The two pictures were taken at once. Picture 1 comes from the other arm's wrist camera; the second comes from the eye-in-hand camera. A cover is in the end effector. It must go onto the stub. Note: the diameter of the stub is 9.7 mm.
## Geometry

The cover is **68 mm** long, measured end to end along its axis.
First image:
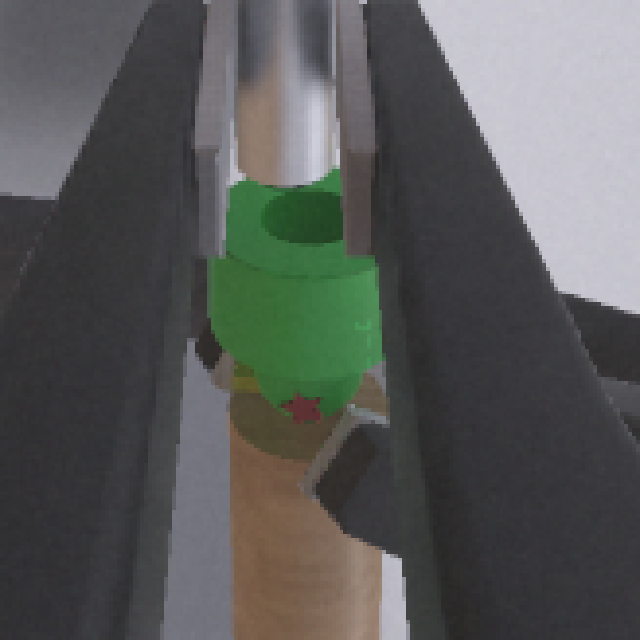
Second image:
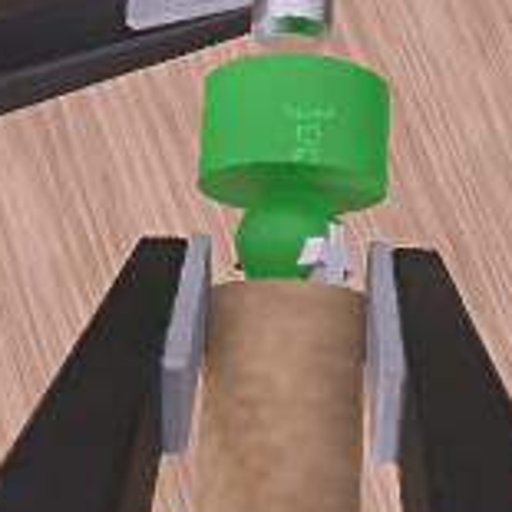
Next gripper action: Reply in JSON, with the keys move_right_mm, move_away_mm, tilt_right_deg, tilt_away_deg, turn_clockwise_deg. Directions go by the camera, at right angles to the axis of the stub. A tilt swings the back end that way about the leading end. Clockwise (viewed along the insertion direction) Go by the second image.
{"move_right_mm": -0.8, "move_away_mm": 3.5, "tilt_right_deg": 0, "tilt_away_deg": 0, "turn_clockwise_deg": 0}
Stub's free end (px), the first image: (284, 172)
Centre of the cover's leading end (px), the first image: (310, 216)
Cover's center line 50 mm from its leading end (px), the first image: (306, 588)
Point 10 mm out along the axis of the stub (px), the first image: (284, 258)
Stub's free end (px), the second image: (292, 44)
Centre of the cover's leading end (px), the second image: (297, 88)
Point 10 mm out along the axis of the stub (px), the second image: (288, 126)
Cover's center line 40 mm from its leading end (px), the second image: (280, 449)
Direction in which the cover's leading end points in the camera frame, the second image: [0.04, -0.96, 0.26]
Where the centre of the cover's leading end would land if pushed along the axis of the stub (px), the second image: (299, 33)
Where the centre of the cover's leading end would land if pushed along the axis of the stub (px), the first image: (310, 159)
